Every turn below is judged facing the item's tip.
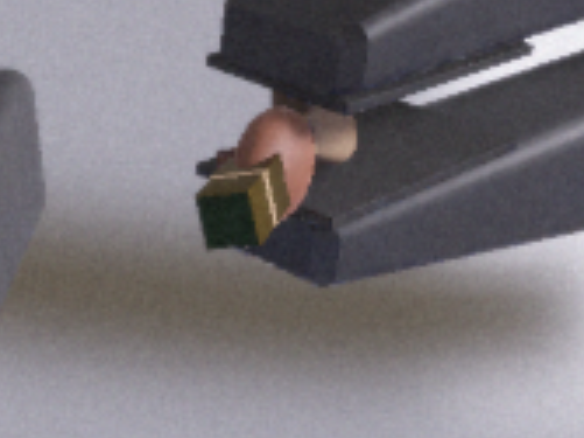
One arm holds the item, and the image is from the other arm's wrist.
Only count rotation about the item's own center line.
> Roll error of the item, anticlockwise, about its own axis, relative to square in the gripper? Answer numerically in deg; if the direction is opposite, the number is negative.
+19
